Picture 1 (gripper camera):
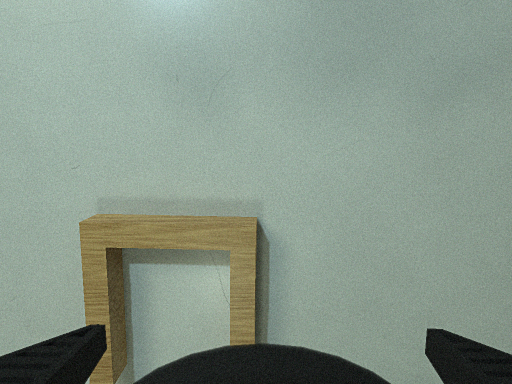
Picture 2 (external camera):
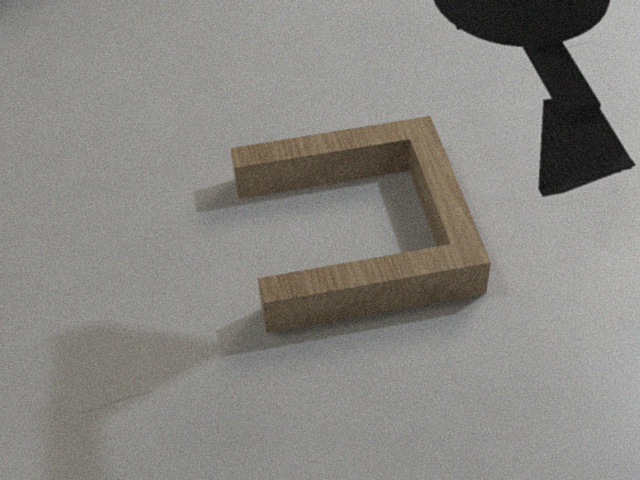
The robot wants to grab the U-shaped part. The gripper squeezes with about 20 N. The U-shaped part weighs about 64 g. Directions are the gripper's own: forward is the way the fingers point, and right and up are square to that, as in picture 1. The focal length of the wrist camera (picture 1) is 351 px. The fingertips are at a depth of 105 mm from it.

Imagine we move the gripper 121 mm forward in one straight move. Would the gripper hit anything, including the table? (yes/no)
yes

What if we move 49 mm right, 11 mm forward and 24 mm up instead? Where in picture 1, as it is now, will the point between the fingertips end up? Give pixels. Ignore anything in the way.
[417, 251]

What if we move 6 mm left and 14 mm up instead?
[245, 294]

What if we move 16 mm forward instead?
[264, 311]

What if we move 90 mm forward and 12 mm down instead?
[264, 266]

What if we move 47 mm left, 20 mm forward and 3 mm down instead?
[133, 312]

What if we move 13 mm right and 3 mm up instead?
[309, 330]
